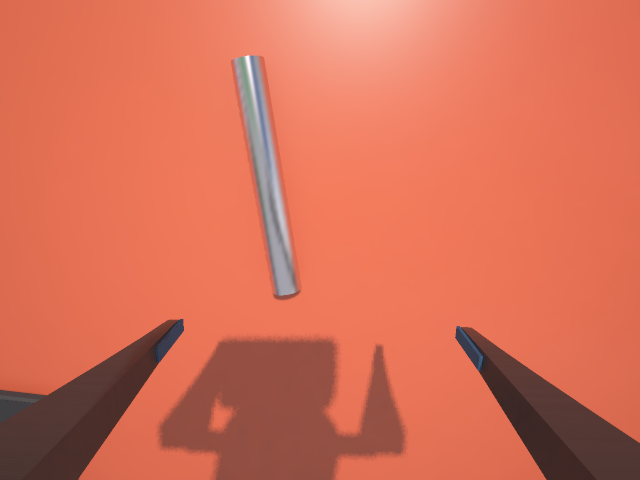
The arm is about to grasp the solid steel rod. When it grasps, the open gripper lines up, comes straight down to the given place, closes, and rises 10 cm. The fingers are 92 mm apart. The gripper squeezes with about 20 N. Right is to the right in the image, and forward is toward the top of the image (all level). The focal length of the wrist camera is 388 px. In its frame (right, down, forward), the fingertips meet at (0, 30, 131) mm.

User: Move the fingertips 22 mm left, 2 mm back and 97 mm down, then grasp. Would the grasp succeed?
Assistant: No

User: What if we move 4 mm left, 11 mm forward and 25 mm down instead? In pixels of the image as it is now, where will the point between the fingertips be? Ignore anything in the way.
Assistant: (308, 274)

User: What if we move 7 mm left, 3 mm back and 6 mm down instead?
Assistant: (299, 329)

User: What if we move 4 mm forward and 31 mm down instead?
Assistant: (320, 286)

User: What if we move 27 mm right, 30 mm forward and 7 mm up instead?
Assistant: (409, 246)
